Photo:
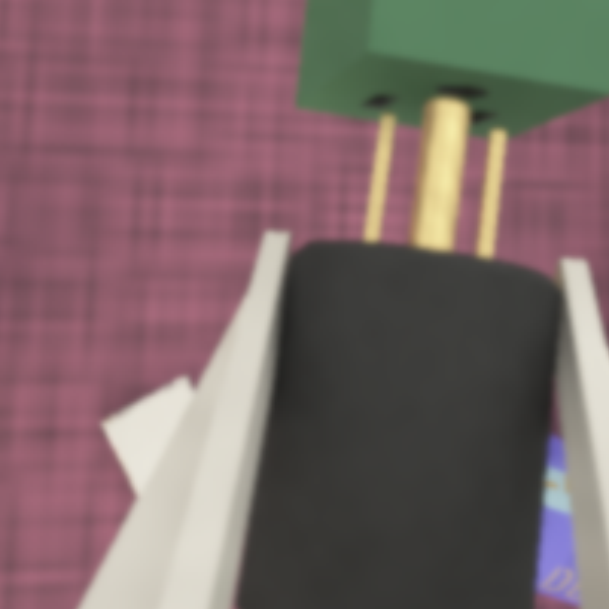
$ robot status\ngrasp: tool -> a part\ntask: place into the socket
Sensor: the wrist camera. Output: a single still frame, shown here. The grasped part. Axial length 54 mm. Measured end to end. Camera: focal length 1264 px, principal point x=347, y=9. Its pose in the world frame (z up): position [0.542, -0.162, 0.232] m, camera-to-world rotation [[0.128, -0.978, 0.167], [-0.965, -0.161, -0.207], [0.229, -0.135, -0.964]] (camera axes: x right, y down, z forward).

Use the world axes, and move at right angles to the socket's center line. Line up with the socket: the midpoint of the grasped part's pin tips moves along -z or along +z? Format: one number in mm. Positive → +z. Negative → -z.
-6.1
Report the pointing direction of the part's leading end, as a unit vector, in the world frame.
[0.99, -0.06, -0.15]
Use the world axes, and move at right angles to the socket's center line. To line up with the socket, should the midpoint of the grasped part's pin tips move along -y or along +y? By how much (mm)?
-y, 1.6 mm
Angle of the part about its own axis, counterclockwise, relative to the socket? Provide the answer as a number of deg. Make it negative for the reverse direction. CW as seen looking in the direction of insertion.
18
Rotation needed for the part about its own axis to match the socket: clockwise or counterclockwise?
Clockwise
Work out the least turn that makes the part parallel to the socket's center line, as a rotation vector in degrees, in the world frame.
[0, -1, 3]
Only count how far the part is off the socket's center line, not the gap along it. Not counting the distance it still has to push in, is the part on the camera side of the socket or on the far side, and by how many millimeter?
On the camera side, 6.4 mm.
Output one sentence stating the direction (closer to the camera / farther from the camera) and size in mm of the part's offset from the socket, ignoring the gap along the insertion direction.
The part is 6.4 mm closer to the camera.
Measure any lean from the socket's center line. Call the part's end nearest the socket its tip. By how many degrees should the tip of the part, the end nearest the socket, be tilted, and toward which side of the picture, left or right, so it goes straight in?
3° to the left
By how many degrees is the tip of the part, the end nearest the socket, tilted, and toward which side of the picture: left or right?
3° to the right
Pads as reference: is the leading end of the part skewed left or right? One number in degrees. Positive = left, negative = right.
-3
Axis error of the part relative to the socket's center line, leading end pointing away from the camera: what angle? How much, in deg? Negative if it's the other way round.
1
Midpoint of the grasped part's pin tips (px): x=445, y=115
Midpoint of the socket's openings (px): x=443, y=101
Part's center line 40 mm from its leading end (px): x=398, y=491
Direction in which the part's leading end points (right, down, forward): [0.15, -0.94, 0.32]
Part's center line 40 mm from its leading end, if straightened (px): x=417, y=493
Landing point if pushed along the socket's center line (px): x=447, y=88
